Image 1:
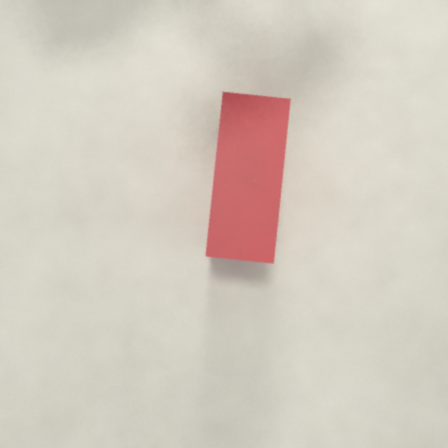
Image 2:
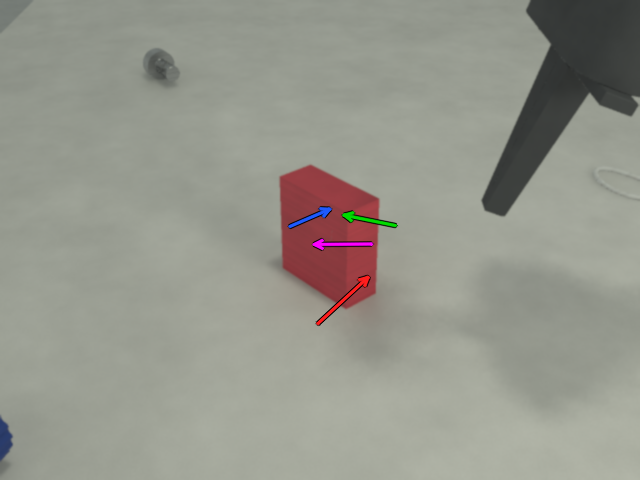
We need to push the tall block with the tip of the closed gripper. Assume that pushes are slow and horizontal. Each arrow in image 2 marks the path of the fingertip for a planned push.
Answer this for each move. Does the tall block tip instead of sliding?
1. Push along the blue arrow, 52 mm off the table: Yes.
